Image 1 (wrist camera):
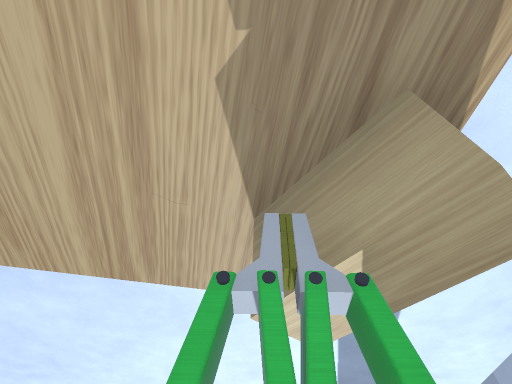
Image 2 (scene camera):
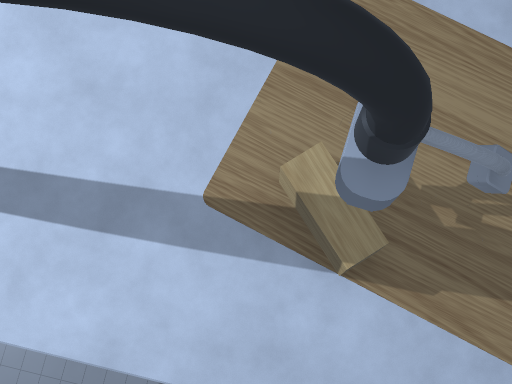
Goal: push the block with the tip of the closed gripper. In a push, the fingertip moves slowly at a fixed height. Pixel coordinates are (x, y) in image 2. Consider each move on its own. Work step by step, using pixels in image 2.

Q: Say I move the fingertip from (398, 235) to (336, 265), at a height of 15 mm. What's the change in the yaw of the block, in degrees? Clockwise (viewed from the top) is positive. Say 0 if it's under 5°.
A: Center of mass: (330, 210)
Looking along the push, its line passes 51 mm left of the center of mass.
Pushing on the left turns it clockwise.
Answer: 39

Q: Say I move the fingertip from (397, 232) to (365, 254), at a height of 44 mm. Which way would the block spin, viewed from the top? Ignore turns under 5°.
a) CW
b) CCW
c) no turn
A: Center of mass: (330, 210)
Looking along the push, its line passes 56 mm left of the center of mass.
Pushing on the left turns it clockwise.
Answer: a
